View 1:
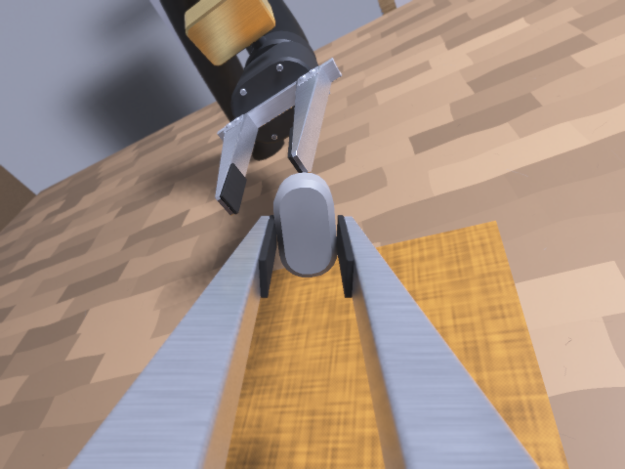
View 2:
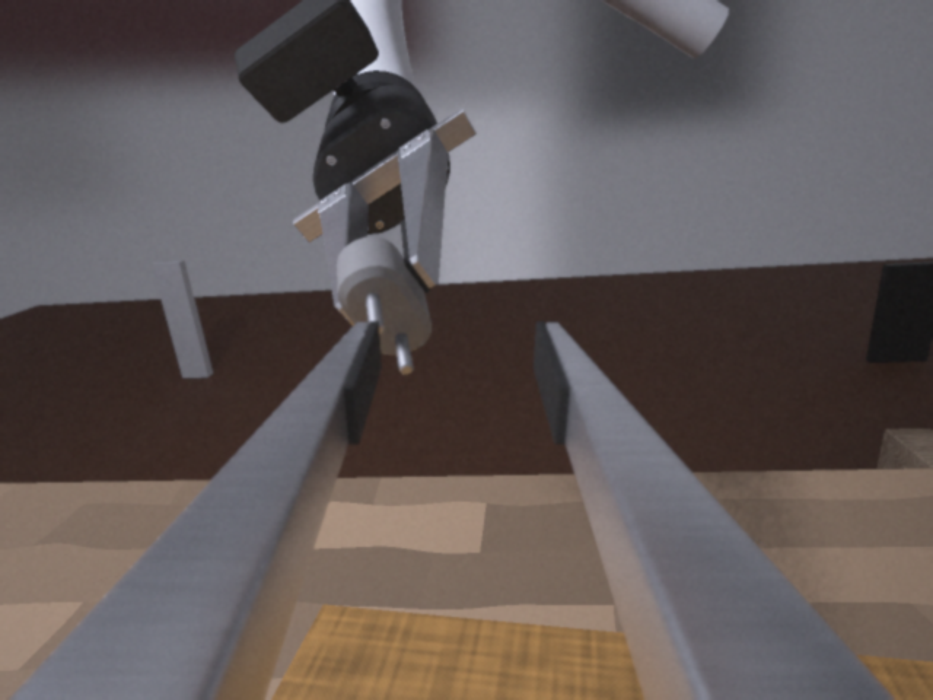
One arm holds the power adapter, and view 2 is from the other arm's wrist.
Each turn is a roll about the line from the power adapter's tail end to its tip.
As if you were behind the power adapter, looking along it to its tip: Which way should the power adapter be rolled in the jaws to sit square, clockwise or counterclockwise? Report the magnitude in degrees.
clockwise, 6.0°
